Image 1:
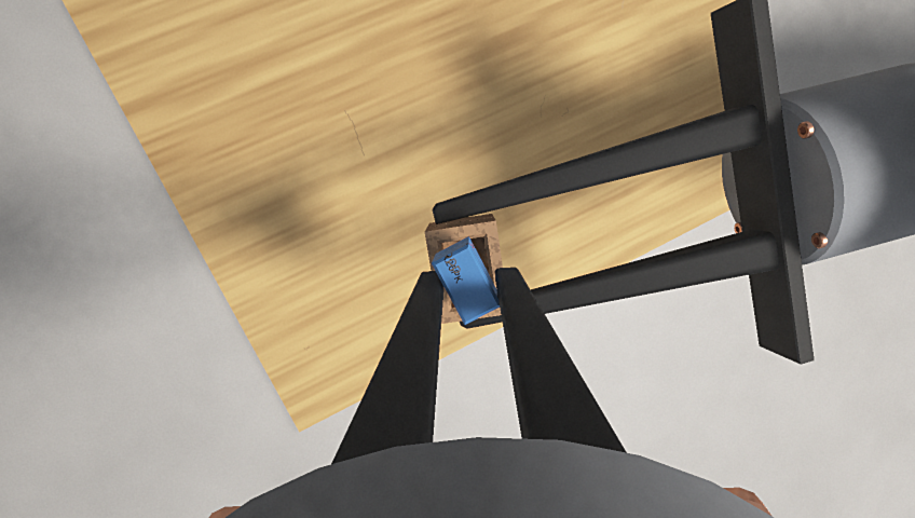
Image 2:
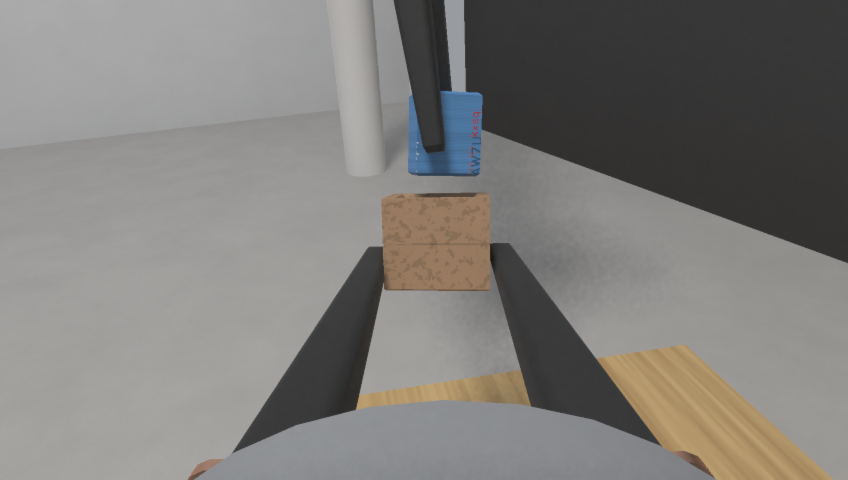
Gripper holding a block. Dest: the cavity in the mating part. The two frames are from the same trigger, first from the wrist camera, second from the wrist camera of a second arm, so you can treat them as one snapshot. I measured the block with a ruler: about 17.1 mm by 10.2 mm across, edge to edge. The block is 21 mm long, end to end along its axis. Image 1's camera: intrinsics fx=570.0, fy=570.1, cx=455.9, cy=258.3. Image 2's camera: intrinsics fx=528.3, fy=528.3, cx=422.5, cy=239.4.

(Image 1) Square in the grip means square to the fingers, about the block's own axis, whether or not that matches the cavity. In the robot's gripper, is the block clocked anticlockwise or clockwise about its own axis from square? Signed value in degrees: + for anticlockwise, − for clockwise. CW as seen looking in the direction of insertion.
+25.1
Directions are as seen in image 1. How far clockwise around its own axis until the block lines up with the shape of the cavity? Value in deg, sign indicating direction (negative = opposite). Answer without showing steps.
+19.0
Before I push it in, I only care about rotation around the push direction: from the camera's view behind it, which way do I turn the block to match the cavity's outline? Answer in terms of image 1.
Clockwise
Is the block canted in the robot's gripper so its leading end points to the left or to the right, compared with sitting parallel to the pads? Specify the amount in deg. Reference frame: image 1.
Right, 0.2°
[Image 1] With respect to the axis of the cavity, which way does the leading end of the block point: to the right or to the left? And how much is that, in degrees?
Right, 0.3°
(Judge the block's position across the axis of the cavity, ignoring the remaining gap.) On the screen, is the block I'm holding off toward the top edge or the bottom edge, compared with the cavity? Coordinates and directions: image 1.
top
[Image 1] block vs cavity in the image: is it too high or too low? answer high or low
high
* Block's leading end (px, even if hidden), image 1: (466, 271)
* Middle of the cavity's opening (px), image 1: (467, 273)
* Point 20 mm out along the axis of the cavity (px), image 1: (467, 288)
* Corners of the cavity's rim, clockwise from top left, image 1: (440, 243), (484, 236), (493, 302), (451, 308)
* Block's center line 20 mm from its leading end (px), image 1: (466, 284)
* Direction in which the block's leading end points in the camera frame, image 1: [0.02, -0.13, 0.99]
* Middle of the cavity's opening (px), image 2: (437, 195)
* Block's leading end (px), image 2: (443, 175)
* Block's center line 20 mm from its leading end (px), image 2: (445, 98)
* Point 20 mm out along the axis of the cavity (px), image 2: (436, 119)
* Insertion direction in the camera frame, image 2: [0.02, 0.99, 0.15]
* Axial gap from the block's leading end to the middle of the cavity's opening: 5.3 mm
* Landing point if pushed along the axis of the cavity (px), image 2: (443, 195)
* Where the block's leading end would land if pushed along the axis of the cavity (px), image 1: (466, 268)
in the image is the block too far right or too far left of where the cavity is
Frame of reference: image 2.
too far right
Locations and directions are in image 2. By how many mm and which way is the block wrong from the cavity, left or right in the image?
1.5 mm right
